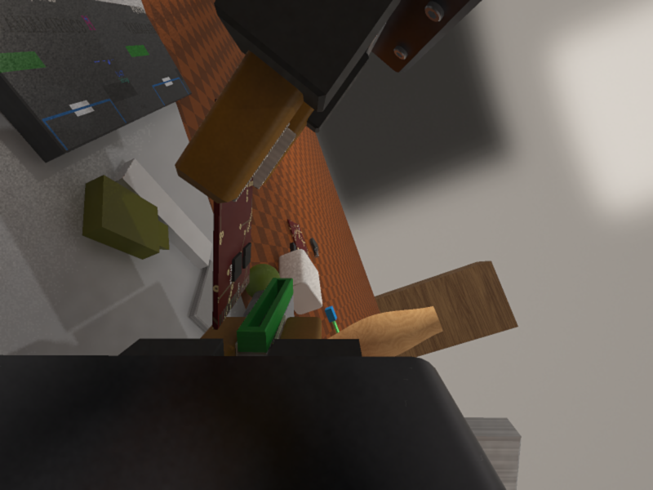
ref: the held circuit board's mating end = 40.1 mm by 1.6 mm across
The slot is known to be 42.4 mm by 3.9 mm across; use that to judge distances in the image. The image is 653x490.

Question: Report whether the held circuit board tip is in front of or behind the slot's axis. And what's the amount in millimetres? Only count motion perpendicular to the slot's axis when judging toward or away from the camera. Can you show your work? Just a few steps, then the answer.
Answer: Tip at (233, 302), slot at (269, 299)
Gap along the axis ≈ 0.4 mm
Pushed straight in, it lands at (233, 303)
Its miss has a component of 1.0 px toward the viewer
Scale that way ≈ 1.08 px/mm
Offset = 1.0 / 1.08 = 0.9 mm
Final answer: 0.9 mm in front

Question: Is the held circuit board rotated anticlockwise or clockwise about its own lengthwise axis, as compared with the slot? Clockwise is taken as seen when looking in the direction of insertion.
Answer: Anticlockwise

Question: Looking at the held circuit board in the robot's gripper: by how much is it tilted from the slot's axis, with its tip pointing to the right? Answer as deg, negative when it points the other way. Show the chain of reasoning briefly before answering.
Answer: Tip at (233, 302)
30 mm back along its center line: (235, 217)
If it were straight, that would be at (227, 216)
The difference has a component of 8.8 px to the right
At about 3.17 px/mm, that's 8.8 / 3.17 = 2.8 mm
Its back end leans asin(2.8 / 30) = 5° that way, so its tip points to the left
Final answer: -5
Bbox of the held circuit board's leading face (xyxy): [212, 282, 249, 330]
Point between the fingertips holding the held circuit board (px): (230, 181)
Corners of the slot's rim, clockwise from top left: (276, 279), (286, 279), (259, 326), (246, 326)
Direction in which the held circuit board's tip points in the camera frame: [-0.09, 0.97, 0.24]
